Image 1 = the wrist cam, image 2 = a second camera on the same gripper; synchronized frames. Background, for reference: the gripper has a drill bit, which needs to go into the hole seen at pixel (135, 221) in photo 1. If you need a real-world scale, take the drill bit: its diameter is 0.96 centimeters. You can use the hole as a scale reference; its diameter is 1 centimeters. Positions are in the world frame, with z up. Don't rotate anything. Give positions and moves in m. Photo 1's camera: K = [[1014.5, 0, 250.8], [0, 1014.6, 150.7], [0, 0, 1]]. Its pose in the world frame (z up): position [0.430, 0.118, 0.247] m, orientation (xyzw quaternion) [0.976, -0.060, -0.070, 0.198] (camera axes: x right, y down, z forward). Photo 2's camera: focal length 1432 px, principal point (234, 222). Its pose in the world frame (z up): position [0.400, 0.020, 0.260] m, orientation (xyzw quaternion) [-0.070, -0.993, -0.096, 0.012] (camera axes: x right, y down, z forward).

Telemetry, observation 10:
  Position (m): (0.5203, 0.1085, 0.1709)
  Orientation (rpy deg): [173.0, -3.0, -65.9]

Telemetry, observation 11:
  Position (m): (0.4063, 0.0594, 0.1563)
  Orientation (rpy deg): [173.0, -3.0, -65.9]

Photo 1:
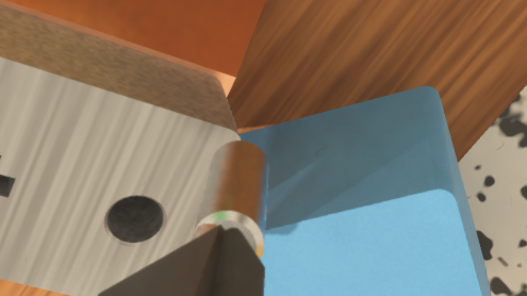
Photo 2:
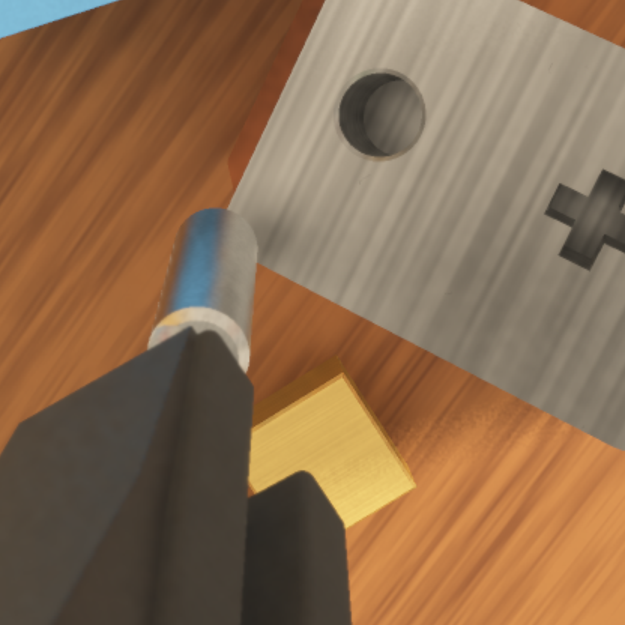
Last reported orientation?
[173.0, -3.0, -65.9]
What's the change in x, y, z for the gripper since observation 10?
(-0.1140, -0.0491, -0.0146)
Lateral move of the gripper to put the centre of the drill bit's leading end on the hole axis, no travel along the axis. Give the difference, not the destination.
(-0.0187, -0.0131, 0.0028)
